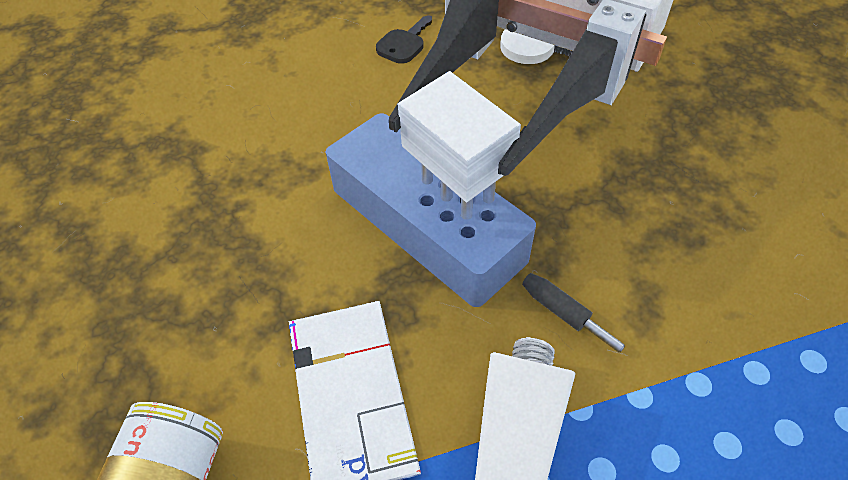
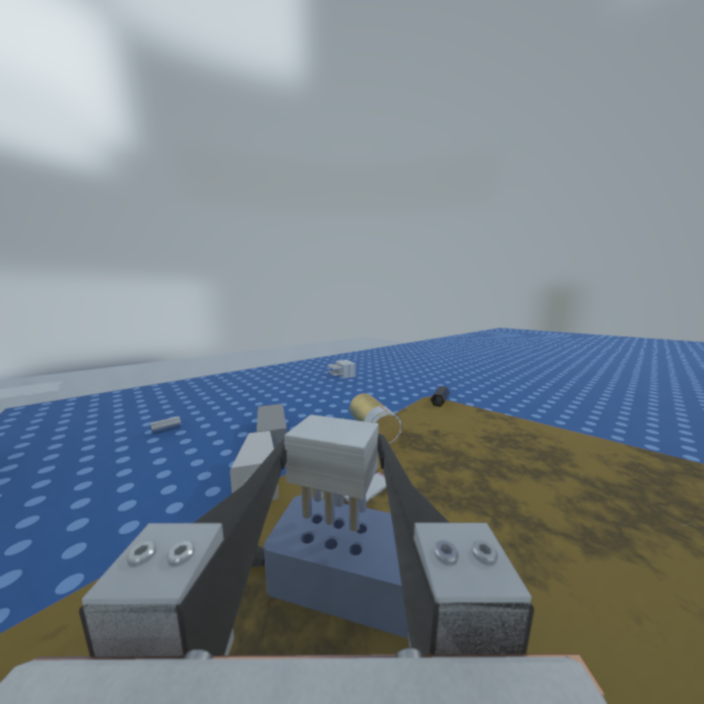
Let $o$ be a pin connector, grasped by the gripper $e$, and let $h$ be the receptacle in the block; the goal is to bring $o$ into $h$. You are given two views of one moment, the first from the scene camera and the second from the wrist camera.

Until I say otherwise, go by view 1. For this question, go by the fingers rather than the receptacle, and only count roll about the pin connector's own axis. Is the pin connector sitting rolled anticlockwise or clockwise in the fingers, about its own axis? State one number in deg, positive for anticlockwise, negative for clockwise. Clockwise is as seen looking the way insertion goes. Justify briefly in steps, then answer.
Across its tip, its midline runs from [443, 199] to [471, 179]
Square in the fingers, that would run from [448, 202] to [466, 176]
So it's rolled about 19° clockwise
=> -19

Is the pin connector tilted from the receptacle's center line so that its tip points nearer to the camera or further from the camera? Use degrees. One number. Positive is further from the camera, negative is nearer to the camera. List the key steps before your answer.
Tip at [457, 189]
30 mm back along its center line: [457, 138]
If it were straight, that would be at [458, 136]
The difference has a component of 2.3 px nearer to the camera
At about 1.93 px/mm, that's 2.3 / 1.93 = 1.2 mm
Its rear end leans asin(1.2 / 30) = 2° that way, so its tip points further from the camera
=> +2

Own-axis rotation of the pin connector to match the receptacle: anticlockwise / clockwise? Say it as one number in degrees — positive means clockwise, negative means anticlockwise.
-4
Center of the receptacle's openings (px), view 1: [457, 207]
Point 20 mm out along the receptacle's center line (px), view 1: [457, 175]
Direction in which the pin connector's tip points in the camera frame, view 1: [0.04, 0.55, 0.83]
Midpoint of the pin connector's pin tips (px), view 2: [334, 512]
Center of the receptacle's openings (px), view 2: [334, 532]
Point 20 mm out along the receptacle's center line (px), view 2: [334, 497]
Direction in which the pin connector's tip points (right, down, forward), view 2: [0.00, 0.99, 0.15]
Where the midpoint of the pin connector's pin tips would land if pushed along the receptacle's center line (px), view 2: [334, 532]
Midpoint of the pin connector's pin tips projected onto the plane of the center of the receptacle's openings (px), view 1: [457, 207]

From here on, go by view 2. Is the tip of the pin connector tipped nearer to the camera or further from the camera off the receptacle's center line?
Nearer
